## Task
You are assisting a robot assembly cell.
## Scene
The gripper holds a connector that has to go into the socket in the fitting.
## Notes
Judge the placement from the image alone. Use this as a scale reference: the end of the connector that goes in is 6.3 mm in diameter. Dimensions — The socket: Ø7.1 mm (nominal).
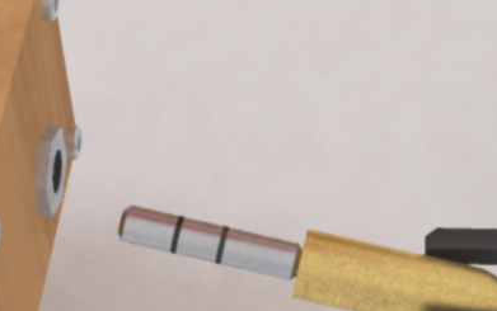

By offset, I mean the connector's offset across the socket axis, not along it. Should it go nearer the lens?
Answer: Yes
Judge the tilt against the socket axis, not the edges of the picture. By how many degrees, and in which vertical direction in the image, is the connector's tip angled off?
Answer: 9° up
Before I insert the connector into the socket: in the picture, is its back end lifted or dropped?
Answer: Dropped
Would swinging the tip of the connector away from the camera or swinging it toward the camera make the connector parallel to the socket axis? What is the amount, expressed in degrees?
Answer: away, 3°
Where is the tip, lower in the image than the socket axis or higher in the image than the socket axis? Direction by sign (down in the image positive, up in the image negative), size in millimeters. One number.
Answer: 7.4
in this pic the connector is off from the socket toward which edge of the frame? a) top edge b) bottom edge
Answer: b
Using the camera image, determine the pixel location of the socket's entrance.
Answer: (56, 171)
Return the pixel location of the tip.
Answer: (121, 221)
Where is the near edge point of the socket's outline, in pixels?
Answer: (52, 170)
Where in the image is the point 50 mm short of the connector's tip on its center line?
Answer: (418, 290)
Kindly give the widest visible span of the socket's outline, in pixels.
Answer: 45 px
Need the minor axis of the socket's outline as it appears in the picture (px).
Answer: 9 px
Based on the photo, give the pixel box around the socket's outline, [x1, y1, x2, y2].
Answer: [52, 148, 61, 193]
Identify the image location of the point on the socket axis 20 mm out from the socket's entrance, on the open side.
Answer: (182, 179)
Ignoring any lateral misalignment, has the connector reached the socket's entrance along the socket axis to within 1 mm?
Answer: no
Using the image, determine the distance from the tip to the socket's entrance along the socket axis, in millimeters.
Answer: 9.5 mm
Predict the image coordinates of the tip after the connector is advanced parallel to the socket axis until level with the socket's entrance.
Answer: (64, 218)
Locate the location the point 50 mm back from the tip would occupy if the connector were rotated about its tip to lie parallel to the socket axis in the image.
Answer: (425, 240)
